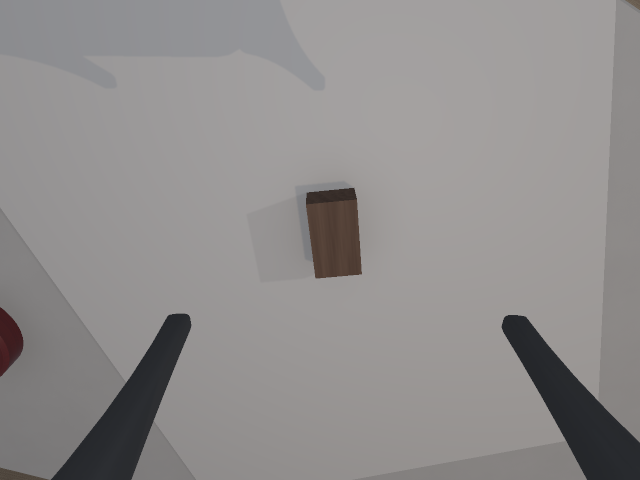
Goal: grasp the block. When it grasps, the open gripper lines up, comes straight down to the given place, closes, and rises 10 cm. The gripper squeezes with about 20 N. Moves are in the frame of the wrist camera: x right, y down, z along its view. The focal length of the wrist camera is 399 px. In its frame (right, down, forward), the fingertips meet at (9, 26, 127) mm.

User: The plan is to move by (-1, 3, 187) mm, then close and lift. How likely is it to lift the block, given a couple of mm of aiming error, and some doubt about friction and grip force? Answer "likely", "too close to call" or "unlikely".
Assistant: unlikely

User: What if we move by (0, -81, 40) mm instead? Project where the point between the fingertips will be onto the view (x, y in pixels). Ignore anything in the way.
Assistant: (341, 107)

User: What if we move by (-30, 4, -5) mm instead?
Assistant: (248, 337)

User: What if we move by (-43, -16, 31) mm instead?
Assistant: (233, 264)

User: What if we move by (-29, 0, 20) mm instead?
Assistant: (265, 311)

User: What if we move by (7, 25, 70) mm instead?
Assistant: (352, 342)

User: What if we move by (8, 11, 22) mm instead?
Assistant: (365, 338)

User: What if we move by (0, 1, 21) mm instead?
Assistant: (343, 312)
